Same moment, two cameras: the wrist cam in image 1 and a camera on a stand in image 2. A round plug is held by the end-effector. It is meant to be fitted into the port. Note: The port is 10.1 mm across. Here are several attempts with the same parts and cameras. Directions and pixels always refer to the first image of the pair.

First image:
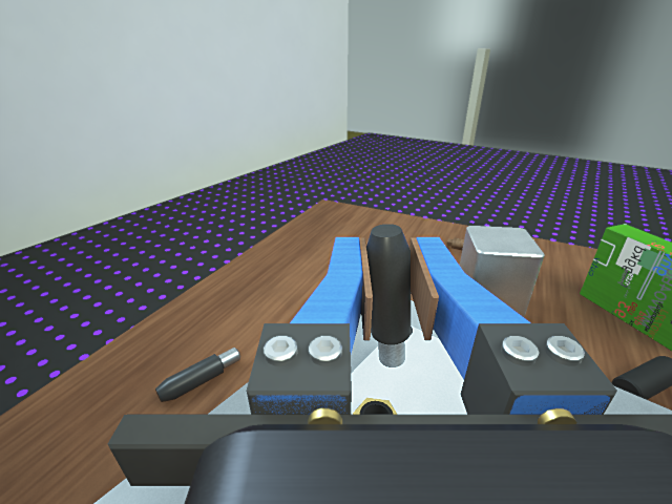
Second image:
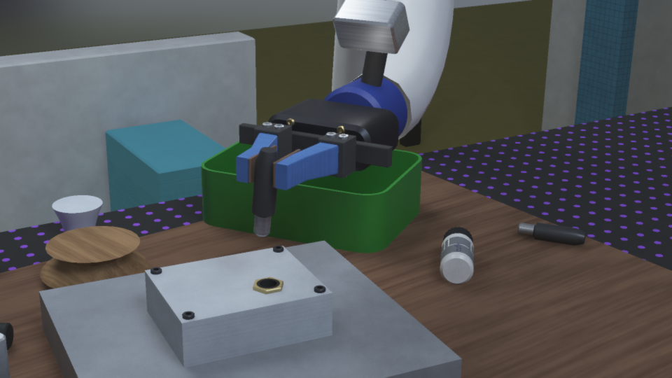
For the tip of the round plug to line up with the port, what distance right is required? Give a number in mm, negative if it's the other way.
-4
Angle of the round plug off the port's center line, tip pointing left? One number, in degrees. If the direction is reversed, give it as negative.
-6
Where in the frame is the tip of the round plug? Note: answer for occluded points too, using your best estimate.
(392, 360)
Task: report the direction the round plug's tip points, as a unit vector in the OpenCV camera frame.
[0.10, 0.87, 0.49]
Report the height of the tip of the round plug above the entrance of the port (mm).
30 mm

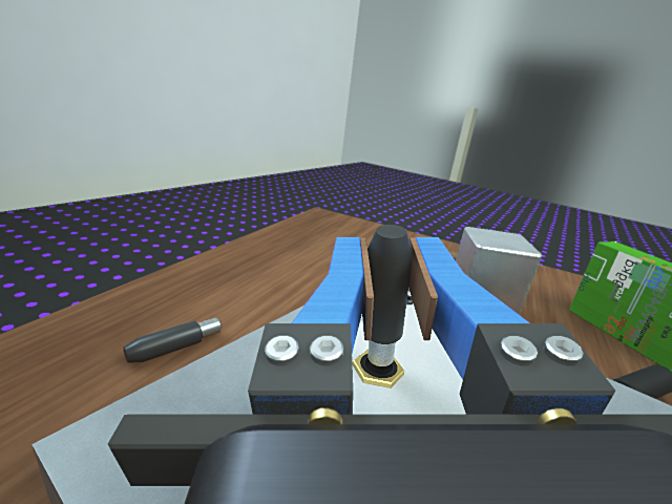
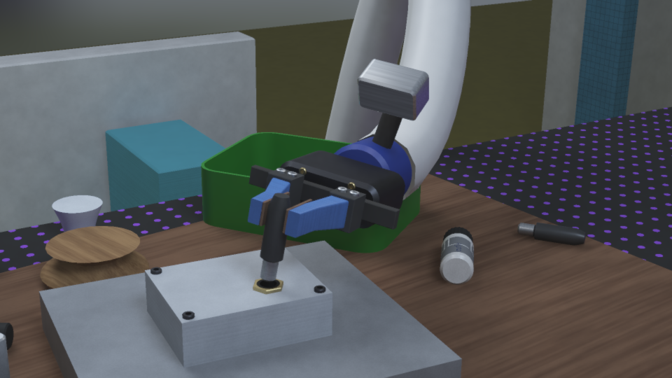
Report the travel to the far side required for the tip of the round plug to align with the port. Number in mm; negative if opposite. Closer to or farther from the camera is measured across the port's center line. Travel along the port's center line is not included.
0
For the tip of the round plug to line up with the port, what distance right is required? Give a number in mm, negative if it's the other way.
0
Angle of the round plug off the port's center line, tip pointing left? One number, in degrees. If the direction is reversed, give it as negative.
-5
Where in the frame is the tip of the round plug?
(380, 359)
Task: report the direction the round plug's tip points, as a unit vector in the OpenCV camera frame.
[0.00, 0.86, 0.51]
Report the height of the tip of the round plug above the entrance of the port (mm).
2 mm

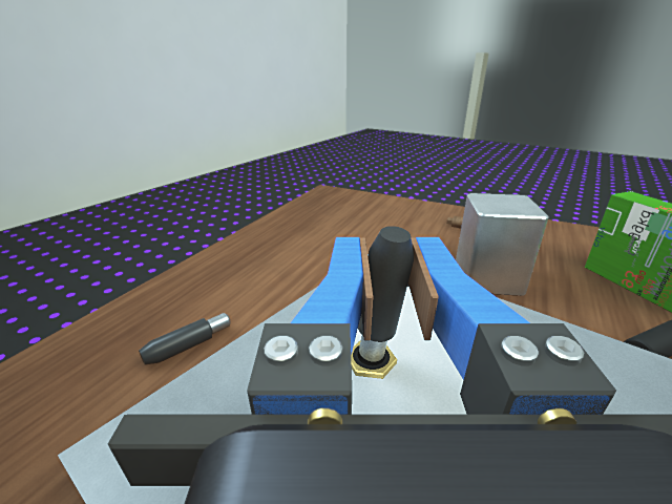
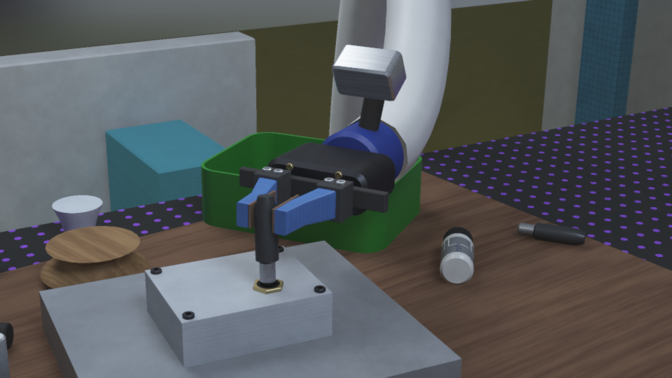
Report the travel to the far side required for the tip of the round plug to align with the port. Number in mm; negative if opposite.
0
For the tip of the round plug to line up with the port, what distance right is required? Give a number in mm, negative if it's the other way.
0
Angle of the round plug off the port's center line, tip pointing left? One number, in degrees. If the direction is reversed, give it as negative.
5
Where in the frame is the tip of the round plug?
(371, 353)
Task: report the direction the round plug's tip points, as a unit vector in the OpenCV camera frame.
[-0.08, 0.82, 0.57]
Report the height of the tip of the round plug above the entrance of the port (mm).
1 mm

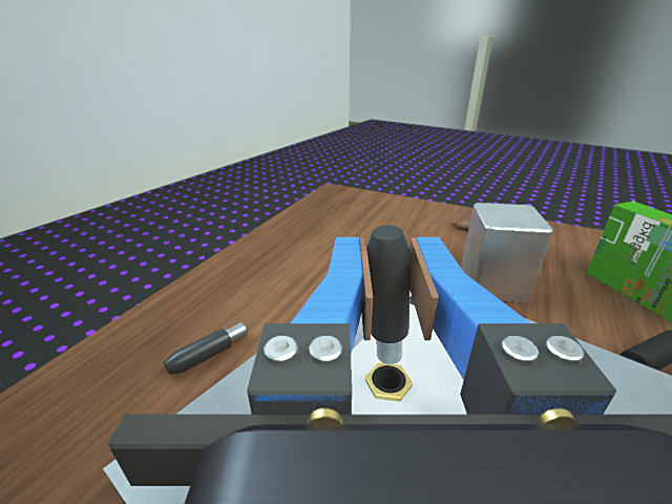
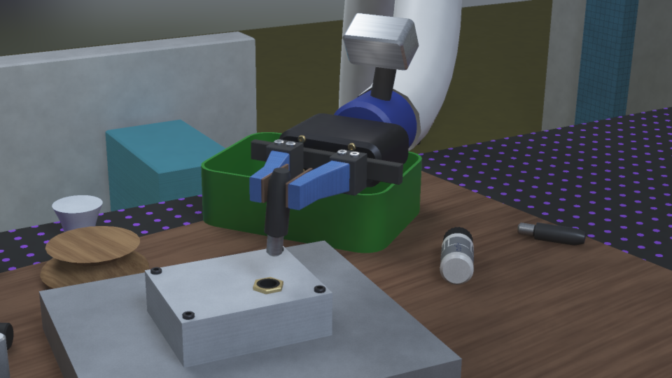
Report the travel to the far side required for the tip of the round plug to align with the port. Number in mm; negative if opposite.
5
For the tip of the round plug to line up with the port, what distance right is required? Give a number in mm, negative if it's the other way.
1
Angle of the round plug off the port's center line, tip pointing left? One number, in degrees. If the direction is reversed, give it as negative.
-5
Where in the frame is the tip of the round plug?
(389, 356)
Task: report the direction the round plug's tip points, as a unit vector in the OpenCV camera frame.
[0.09, 0.84, 0.53]
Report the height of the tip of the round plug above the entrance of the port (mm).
17 mm
